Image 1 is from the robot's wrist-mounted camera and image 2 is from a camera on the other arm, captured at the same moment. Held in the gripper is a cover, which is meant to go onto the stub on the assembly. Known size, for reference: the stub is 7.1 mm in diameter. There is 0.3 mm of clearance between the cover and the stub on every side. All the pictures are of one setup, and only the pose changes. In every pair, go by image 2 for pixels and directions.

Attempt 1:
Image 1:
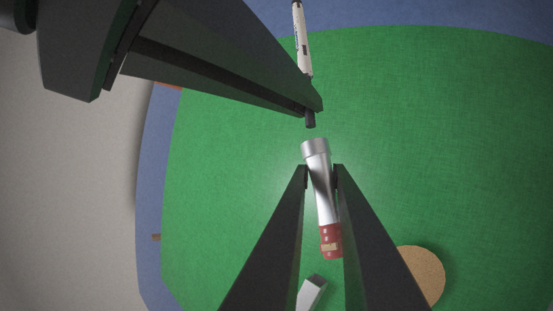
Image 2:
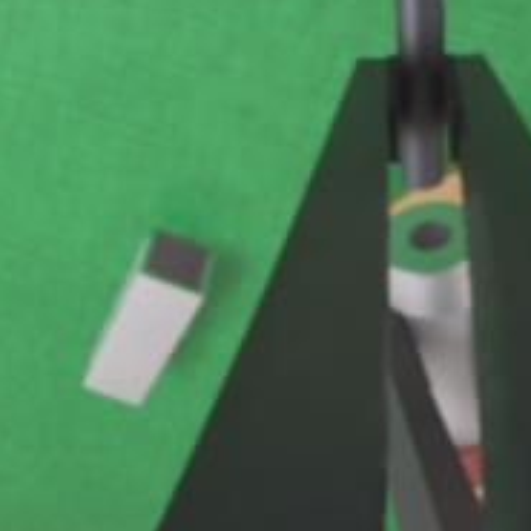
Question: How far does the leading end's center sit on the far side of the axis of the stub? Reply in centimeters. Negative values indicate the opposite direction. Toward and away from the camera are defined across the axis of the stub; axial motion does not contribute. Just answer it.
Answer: 0.07
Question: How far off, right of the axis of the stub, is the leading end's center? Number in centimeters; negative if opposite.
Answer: 0.12
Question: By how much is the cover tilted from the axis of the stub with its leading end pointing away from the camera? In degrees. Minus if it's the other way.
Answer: -4
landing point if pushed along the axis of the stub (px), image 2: [430, 175]

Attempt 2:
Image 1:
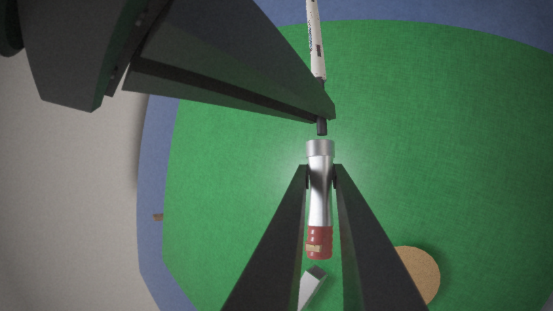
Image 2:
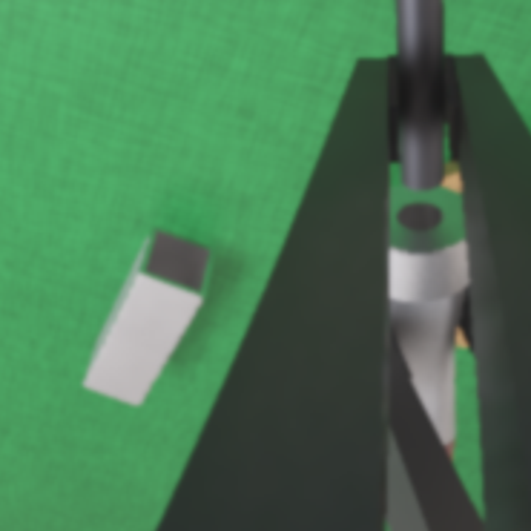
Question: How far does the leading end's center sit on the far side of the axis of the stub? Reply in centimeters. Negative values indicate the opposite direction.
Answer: -0.24
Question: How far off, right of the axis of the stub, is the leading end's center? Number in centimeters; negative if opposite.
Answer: -0.04
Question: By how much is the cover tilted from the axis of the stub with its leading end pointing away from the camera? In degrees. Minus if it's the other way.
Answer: -1
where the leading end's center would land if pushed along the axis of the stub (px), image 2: [419, 186]

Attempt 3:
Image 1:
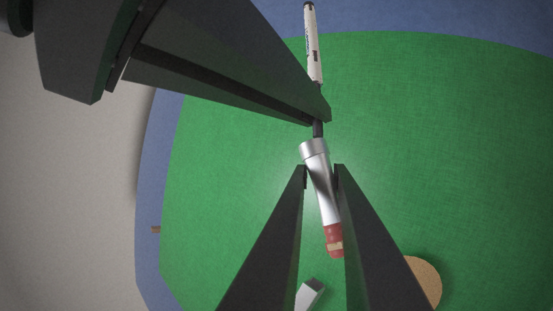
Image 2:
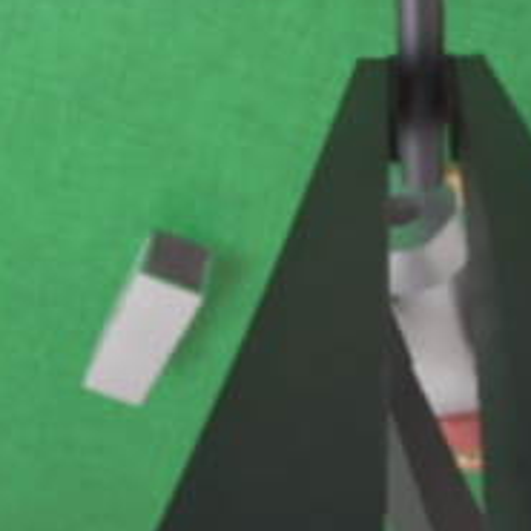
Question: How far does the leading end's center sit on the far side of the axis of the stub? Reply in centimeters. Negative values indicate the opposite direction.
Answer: -0.21
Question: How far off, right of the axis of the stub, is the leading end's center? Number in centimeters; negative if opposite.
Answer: -0.37
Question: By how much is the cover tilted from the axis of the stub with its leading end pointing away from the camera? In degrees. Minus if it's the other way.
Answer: -9
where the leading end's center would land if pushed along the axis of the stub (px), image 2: [399, 186]

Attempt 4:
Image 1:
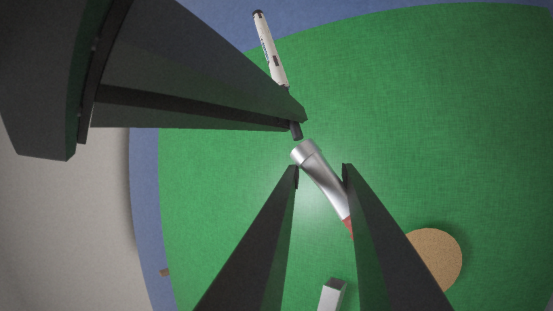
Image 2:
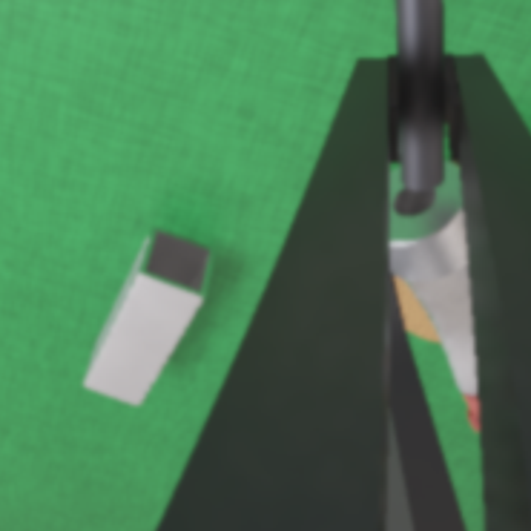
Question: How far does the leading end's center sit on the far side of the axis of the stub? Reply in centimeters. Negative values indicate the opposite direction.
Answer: 0.23
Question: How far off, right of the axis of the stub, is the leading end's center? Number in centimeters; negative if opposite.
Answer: -0.13
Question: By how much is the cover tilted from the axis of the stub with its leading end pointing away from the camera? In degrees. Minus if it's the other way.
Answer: -10
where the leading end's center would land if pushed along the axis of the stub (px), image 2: [414, 170]

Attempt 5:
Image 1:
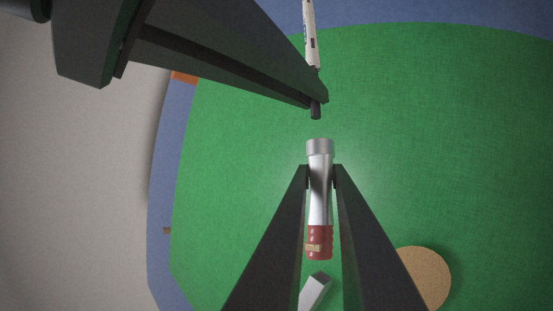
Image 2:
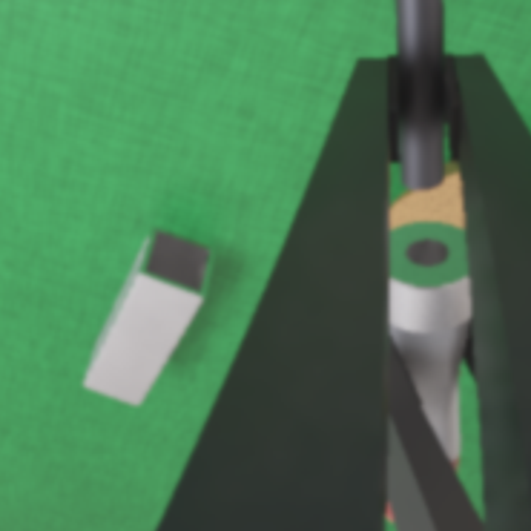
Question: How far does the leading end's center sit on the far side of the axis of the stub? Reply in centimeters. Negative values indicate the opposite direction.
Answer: 0.28
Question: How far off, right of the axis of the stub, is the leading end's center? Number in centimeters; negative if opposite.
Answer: 0.09
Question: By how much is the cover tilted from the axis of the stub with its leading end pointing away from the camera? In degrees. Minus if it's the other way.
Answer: 0
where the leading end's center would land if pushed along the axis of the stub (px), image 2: [427, 168]

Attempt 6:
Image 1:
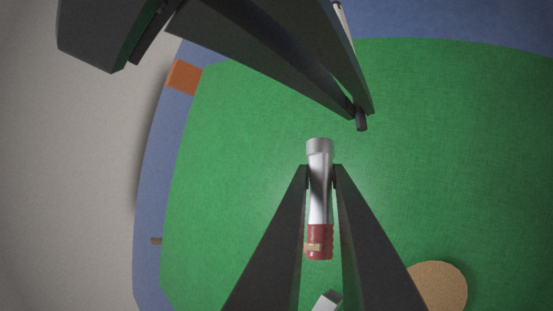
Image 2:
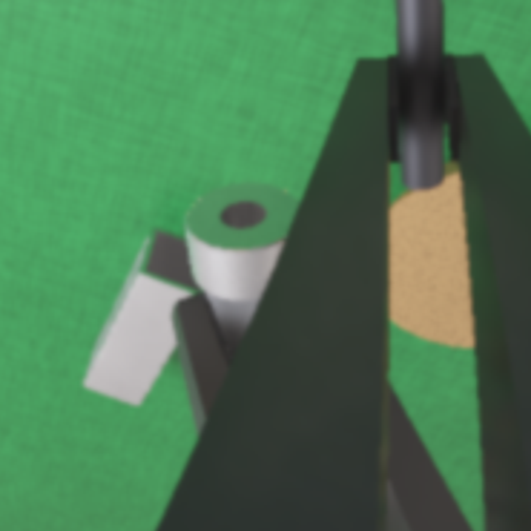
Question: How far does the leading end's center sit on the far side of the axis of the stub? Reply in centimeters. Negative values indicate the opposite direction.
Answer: -0.11
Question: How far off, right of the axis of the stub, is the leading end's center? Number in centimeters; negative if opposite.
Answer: -2.88
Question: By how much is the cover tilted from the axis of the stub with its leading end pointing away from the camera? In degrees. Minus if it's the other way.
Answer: 0
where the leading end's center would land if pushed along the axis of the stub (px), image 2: [240, 195]
